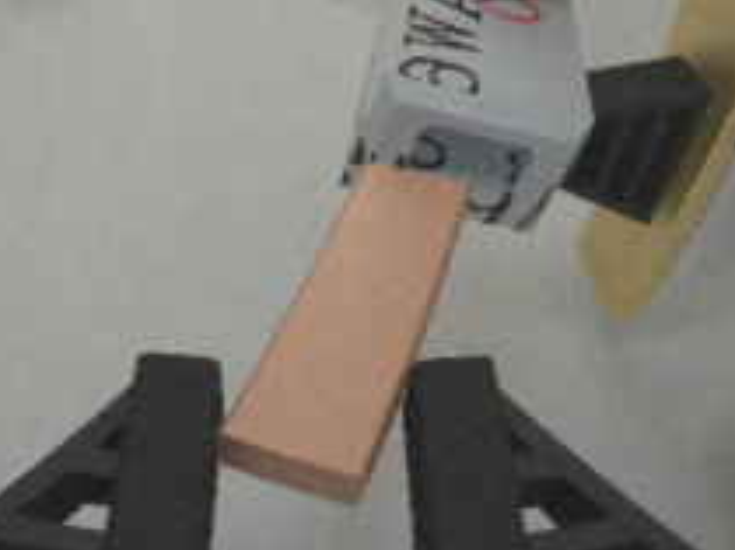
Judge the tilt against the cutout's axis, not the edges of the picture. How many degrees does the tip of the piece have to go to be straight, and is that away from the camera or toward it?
2°, toward the camera
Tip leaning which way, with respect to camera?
Away from the camera.
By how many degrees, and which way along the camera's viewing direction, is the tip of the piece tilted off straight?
2° away from the camera
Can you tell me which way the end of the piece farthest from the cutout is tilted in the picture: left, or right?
Left
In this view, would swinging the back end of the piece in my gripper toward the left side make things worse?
Yes
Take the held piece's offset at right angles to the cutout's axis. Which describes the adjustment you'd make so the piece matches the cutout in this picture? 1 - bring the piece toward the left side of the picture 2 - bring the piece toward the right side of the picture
2
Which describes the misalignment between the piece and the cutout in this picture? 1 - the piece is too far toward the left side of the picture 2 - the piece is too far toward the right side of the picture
1
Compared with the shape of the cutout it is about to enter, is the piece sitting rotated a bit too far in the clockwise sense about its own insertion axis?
No
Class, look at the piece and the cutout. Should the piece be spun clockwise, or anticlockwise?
clockwise
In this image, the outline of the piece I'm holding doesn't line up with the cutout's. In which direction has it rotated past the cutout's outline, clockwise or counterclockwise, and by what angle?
Counterclockwise, 12°.
